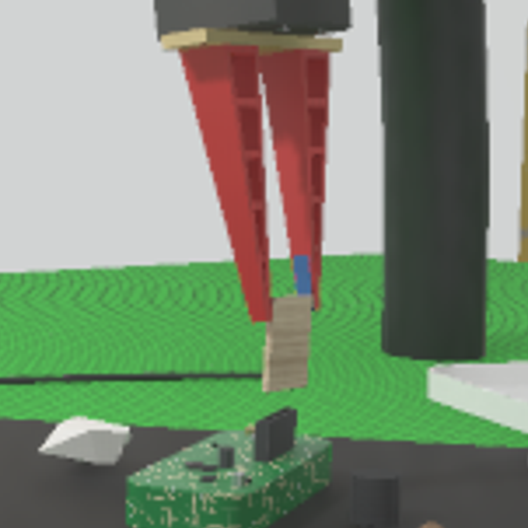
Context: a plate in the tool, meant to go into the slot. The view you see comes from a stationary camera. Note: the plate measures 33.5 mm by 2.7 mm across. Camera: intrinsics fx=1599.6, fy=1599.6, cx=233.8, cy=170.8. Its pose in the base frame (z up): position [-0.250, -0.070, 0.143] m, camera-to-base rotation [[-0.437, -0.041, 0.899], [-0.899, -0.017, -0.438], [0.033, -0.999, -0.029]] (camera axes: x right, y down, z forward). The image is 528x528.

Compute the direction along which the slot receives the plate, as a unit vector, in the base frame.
[0.00, 0.00, -1.00]

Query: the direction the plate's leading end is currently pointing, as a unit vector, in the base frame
[-0.02, 0.05, -1.00]

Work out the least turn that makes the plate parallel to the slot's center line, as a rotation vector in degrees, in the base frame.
[-3, -1, 0]

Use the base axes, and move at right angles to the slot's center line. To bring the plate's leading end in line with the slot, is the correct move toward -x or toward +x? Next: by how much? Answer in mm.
Hard to tell from this view: probably between 3.0 mm -x and 10.0 mm +x. I'd look again from closer, or from another side.

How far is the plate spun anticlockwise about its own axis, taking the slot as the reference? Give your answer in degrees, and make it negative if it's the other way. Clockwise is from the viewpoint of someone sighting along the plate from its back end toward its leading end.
-12
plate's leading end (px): (284, 389)
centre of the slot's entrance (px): (276, 414)
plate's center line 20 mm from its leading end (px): (287, 341)
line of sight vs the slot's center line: 80°
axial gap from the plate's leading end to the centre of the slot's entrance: 10.9 mm
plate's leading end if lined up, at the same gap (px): (277, 388)
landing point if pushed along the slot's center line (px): (283, 415)
